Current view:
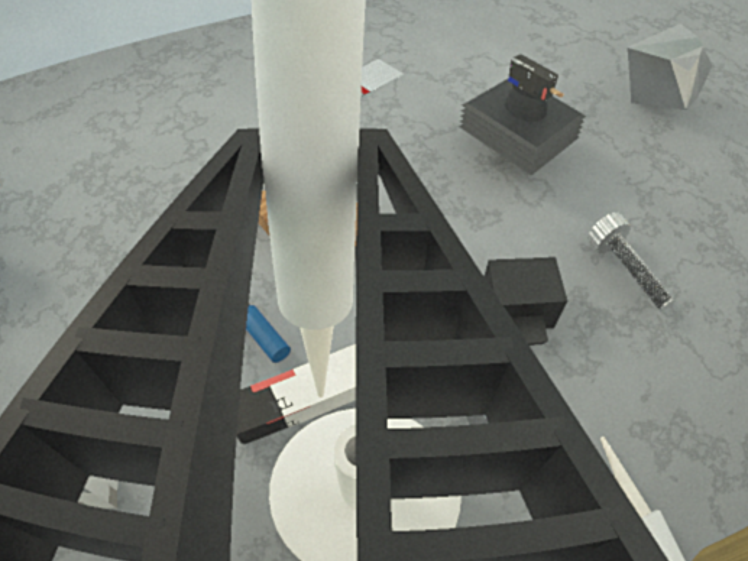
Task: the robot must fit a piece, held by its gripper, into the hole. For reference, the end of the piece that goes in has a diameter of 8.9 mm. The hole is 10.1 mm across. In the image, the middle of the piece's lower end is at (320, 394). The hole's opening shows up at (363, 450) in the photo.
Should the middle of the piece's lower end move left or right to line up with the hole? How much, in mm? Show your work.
Leading end at (320, 394), hole at (363, 450)
Gap along the axis ≈ 7.2 mm
Pushed straight in, it lands at (322, 404)
Its miss has a component of 34.7 px left
Scale that way ≈ 3.69 px/mm
Offset = 34.7 / 3.69 = 9.4 mm
So: 9.4 mm right
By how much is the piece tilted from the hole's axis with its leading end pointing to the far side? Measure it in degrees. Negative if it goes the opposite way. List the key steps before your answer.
If it were straight, the piece would be seen about 24° from end-on
It's seen about 28° from end-on
Its back end leans 28 - 24 = 4° to the far side, so its leading end points to the near side
So: -4
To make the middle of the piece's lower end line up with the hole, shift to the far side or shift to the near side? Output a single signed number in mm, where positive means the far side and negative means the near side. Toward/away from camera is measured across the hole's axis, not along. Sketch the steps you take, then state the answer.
Leading end at (320, 394), hole at (363, 450)
Gap along the axis ≈ 7.2 mm
Pushed straight in, it lands at (322, 404)
Its miss has a component of 50.1 px to the far side
Scale that way ≈ 3.35 px/mm
Offset = 50.1 / 3.35 = 15.0 mm
So: -15.0
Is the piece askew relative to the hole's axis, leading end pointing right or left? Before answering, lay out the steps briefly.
Leading end at (320, 394)
50 mm back along its center line: (314, 276)
If it were straight, that would be at (303, 292)
The difference has a component of 12.2 px right
At about 5.08 px/mm, that's 12.2 / 5.08 = 2.4 mm
Its back end leans asin(2.4 / 50) = 3° that way, so its leading end points left
So: Left
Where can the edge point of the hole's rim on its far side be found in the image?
(361, 433)
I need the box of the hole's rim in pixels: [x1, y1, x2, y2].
[344, 433, 382, 468]
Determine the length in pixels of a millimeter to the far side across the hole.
3.4
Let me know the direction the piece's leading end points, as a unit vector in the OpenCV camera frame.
[-0.07, 0.80, 0.60]
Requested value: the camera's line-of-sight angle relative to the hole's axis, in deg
18
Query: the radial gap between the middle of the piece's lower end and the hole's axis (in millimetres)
17.7
